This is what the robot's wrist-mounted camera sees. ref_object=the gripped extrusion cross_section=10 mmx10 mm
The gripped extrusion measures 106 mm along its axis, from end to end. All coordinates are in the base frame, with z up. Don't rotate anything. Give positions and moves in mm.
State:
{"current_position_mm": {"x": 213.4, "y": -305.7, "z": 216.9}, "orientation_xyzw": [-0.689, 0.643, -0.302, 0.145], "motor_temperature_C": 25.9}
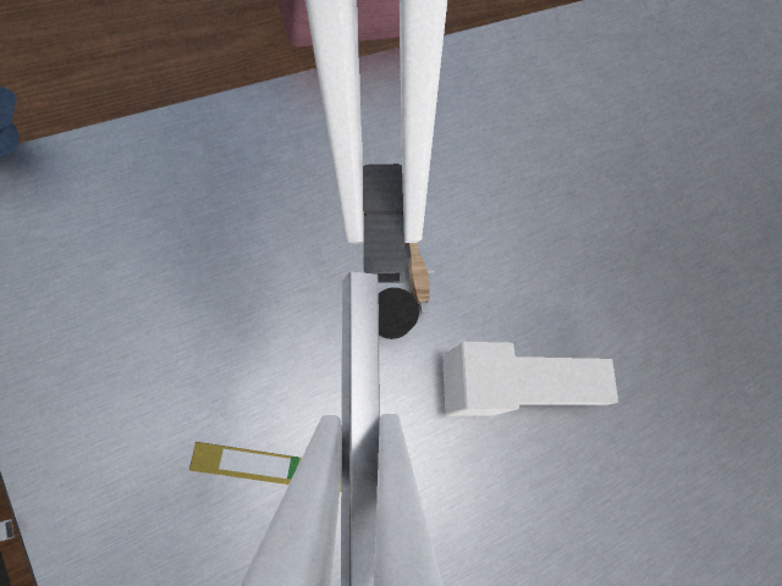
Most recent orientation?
[-0.689, 0.643, -0.302, 0.145]
